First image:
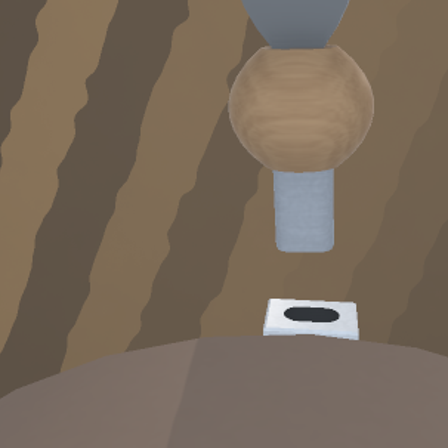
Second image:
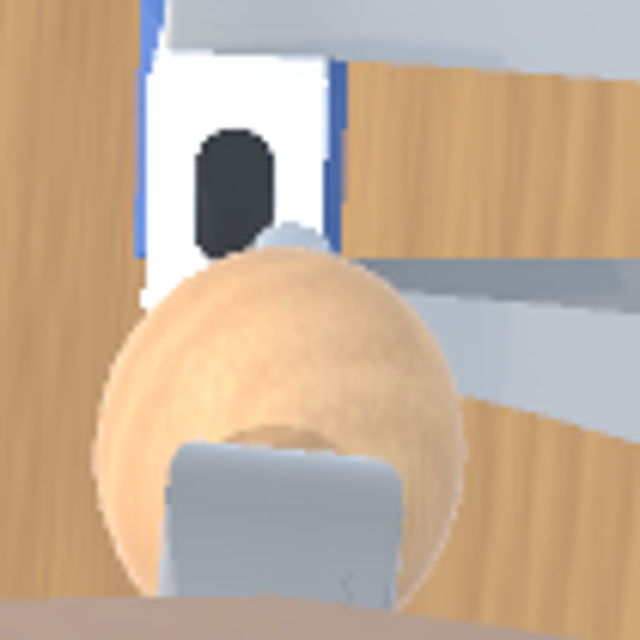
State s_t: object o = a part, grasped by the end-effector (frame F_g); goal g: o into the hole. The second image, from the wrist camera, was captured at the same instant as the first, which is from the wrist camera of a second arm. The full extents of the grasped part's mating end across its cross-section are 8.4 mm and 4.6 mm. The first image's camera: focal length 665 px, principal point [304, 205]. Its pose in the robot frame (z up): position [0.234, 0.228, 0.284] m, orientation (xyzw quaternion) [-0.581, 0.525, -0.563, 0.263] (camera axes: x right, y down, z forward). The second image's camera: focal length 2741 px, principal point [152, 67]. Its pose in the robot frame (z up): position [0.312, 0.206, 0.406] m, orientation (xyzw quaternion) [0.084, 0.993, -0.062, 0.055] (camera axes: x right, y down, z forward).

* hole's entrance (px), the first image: [311, 314]
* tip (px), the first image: [305, 246]
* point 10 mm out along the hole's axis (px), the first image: [314, 254]
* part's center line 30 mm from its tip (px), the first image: [299, 32]
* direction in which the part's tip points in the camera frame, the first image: [0.03, 0.95, 0.30]
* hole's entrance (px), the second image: [234, 199]
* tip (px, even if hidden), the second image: [288, 291]
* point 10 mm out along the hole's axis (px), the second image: [229, 249]
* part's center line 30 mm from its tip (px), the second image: [274, 548]
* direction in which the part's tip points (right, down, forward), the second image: [0.07, -0.30, 0.95]
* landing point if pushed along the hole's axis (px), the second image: [290, 224]
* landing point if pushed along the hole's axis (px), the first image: [301, 324]
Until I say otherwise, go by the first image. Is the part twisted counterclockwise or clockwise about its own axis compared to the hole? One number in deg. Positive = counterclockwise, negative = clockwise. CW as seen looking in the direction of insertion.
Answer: -3
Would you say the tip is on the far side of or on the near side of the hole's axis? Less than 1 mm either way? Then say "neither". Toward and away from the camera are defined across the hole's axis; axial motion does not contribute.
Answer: near side
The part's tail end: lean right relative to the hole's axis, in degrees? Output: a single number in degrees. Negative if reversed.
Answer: -4
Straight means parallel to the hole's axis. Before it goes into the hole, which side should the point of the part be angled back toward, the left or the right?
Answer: It should be angled back toward the left.
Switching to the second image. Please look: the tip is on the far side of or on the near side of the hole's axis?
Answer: far side
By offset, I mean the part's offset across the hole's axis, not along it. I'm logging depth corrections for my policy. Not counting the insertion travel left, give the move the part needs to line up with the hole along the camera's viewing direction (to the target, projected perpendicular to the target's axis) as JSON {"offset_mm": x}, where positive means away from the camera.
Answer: {"offset_mm": -1.3}
